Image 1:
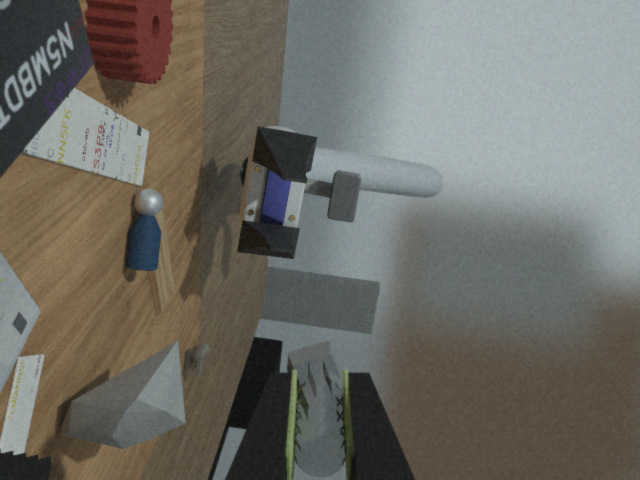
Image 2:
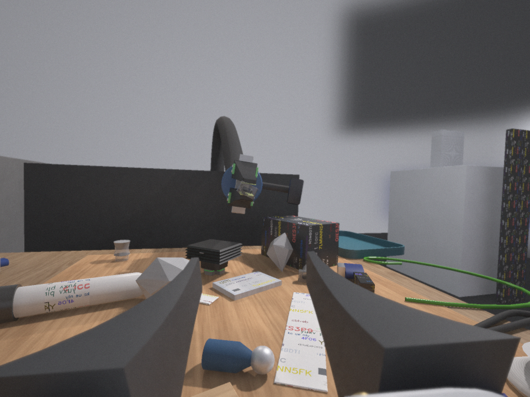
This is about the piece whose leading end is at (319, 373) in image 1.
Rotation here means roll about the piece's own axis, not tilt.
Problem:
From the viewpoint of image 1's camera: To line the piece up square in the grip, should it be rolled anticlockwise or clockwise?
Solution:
clockwise
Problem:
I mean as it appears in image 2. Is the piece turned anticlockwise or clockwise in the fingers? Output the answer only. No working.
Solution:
clockwise
